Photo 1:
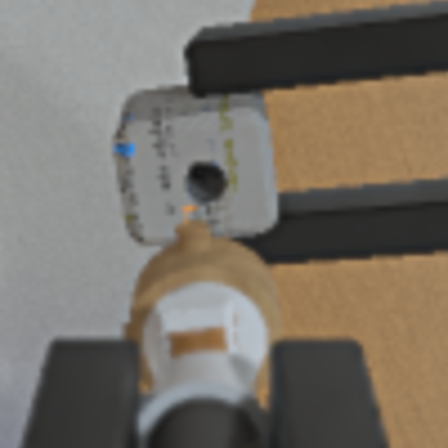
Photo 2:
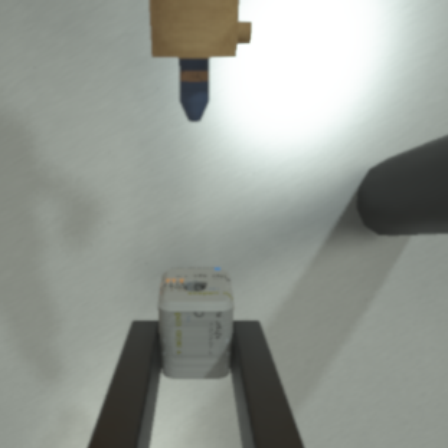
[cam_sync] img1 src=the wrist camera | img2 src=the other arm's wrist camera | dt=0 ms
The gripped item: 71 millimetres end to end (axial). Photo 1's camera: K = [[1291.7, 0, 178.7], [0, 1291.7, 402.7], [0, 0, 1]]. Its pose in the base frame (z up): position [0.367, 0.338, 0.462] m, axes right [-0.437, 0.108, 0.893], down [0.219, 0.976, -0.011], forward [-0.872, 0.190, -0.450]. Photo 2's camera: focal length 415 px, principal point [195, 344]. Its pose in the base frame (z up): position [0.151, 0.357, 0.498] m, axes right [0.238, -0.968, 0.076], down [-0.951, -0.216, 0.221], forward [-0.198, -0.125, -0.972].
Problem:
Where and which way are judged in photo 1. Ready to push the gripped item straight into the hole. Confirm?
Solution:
Yes. It's lined up and straight, so slide it straight in.
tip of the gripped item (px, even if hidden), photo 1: [205, 272]
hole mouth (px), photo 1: [205, 183]
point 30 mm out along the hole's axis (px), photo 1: [205, 232]
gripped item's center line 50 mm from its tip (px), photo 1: [204, 414]
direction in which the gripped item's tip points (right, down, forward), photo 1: [0.02, -0.43, 0.90]
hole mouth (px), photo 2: [194, 285]
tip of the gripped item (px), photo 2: [194, 120]
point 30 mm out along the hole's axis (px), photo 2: [194, 195]
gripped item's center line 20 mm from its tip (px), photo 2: [194, 27]
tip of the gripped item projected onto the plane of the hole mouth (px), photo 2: [194, 285]
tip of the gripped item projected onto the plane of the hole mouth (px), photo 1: [205, 183]
